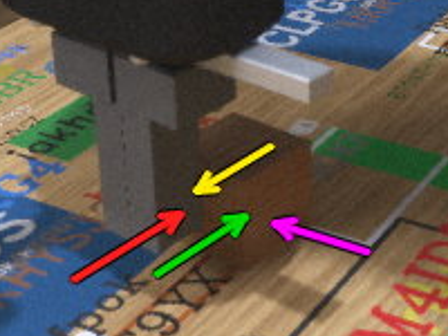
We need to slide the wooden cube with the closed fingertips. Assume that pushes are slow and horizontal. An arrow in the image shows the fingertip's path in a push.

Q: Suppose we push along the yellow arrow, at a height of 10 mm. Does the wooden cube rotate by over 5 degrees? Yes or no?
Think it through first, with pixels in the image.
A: The push goes from (271, 146) to (197, 190).
In the image, it goes mostly left.
The center of mass is at (239, 189). Projected to the push's height, it's at (240, 202).
The push's line passes above the center of mass.
Pushing left, above the center of mass, turns it counterclockwise.
Answer: Yes
